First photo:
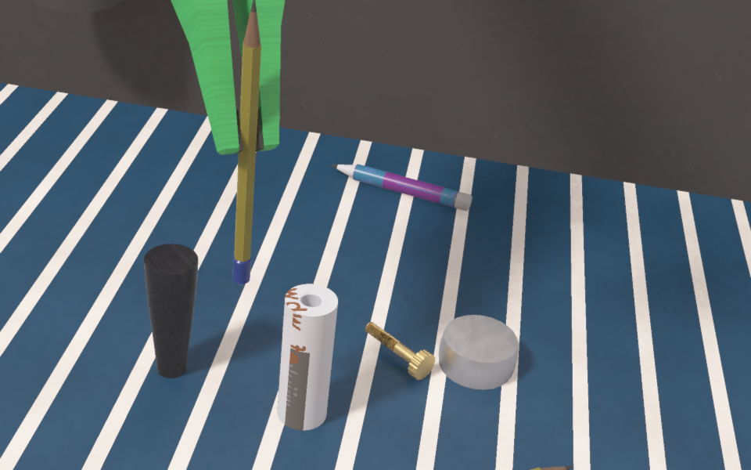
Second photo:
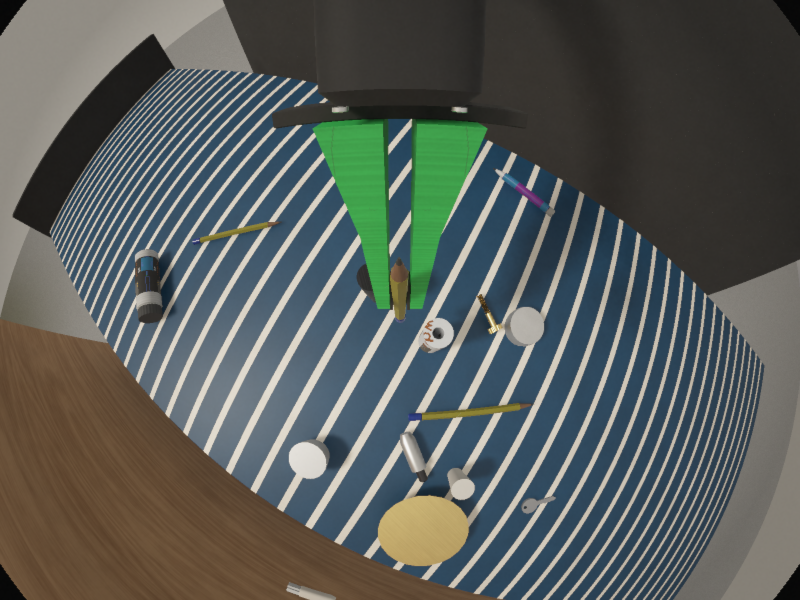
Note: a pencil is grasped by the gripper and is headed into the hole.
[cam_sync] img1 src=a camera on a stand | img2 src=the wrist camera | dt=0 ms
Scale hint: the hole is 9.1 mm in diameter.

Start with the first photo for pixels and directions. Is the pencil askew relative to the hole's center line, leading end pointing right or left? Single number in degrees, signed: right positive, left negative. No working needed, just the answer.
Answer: 0
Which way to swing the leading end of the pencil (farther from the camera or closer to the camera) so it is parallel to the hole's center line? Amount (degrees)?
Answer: closer, 1°
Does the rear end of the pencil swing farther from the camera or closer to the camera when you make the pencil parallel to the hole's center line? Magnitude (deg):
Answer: farther, 1°
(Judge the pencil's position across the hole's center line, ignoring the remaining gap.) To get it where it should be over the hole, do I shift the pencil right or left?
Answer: right
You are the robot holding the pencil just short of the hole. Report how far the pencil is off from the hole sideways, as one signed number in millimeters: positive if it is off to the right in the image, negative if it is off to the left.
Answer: -30.5 mm
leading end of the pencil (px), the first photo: (241, 280)
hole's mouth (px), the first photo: (311, 299)
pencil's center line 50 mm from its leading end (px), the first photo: (245, 181)
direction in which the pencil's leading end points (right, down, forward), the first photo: [-0.10, 0.81, 0.57]
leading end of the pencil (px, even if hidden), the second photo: (400, 318)
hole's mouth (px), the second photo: (438, 333)
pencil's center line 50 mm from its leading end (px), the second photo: (400, 305)
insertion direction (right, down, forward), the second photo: [0.00, 0.23, 0.97]
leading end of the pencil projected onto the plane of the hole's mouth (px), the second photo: (400, 319)
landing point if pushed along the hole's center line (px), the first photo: (240, 294)
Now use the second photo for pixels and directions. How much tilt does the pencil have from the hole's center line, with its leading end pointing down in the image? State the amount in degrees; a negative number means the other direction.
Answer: -1
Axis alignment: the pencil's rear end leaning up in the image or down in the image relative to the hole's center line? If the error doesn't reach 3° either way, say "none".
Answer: none
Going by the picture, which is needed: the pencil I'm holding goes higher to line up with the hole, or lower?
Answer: lower
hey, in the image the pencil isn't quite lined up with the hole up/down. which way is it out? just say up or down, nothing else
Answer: up
